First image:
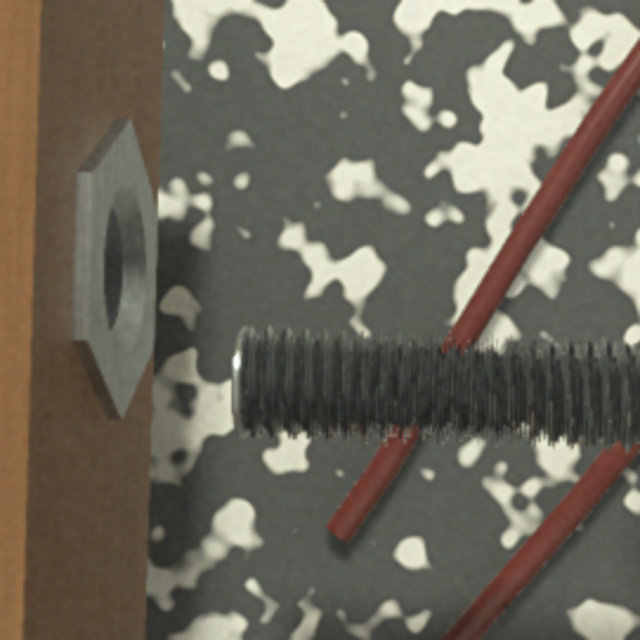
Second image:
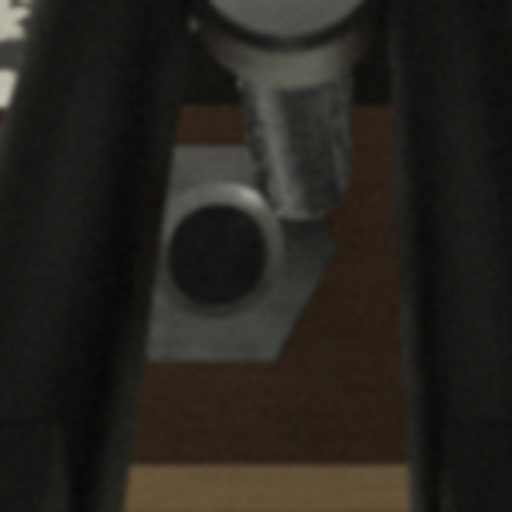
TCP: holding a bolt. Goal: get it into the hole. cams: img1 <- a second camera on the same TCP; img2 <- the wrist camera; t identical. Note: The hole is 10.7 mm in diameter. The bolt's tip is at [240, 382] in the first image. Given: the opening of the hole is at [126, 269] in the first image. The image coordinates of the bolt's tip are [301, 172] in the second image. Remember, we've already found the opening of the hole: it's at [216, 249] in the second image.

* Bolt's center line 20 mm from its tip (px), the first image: [470, 390]
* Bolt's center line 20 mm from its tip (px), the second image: [297, 102]

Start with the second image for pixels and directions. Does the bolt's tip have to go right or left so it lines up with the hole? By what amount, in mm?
10 mm left

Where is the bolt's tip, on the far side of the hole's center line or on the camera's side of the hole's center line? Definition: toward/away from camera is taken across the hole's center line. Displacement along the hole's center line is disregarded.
Far side

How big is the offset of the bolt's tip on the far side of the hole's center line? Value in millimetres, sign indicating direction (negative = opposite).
+4
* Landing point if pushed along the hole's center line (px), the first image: [138, 379]
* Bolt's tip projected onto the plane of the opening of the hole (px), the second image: [303, 198]
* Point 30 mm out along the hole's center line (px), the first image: [488, 280]

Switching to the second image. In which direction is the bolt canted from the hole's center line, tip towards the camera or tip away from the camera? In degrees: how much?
0°

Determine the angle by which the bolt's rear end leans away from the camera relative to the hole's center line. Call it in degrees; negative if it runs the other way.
0
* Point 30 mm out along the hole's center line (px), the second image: [194, 155]
